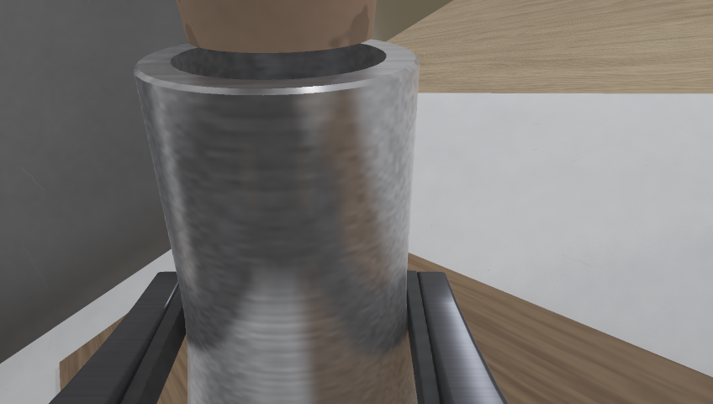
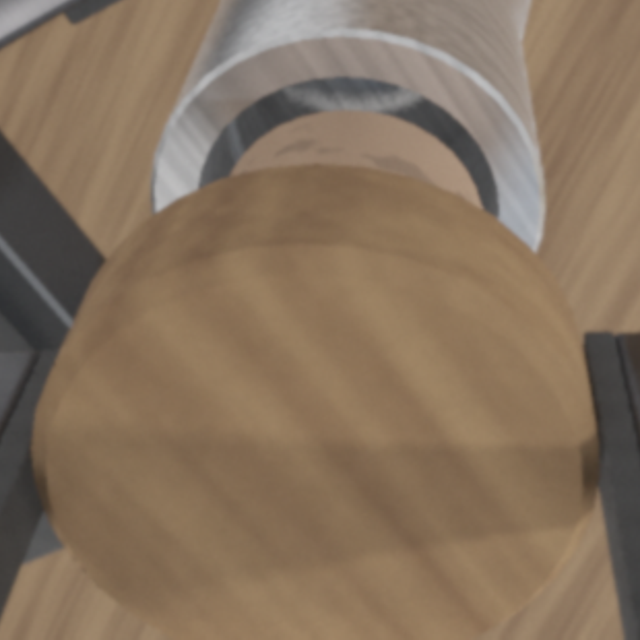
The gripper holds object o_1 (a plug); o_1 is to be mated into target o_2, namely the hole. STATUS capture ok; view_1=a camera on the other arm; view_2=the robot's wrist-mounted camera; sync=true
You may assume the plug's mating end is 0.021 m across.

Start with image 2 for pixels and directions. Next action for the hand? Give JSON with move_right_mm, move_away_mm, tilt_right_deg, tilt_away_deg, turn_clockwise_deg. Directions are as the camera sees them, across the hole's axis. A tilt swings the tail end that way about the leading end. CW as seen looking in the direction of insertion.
{"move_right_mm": -0.3, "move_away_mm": 0.0, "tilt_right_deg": 0, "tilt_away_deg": 0, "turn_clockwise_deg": 0}

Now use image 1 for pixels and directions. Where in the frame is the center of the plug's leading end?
(282, 35)

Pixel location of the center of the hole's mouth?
(281, 54)

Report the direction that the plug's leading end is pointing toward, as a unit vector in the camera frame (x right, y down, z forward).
[0.01, 0.88, 0.47]

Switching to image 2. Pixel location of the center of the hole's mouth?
(349, 213)

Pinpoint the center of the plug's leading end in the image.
(352, 227)

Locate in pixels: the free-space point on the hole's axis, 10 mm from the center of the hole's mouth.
(339, 294)

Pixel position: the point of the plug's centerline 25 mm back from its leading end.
(319, 483)

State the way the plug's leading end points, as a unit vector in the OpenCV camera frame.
[-0.03, -0.47, 0.88]

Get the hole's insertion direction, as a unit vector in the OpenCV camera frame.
[-0.03, -0.47, 0.88]

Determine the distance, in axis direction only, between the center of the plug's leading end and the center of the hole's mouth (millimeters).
1.9 mm

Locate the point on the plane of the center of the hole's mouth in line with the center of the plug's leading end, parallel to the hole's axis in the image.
(353, 213)

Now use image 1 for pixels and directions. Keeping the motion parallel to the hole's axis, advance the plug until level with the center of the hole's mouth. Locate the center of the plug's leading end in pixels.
(283, 54)
